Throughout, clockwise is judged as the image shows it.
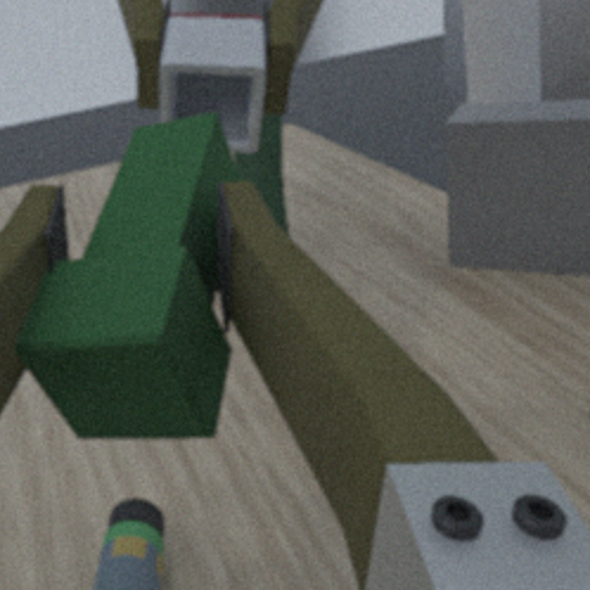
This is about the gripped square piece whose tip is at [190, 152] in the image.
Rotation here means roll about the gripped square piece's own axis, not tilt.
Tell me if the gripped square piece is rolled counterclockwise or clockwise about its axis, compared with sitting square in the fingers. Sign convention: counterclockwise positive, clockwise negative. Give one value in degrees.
20
